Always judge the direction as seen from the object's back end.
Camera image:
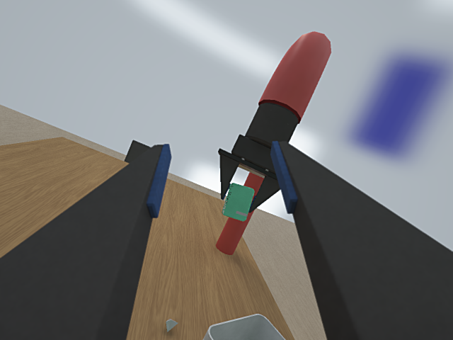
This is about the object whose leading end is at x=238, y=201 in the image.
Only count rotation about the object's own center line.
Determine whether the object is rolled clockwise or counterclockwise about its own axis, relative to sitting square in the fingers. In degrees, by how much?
clockwise, 8°
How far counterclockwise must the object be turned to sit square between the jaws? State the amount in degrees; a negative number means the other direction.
8
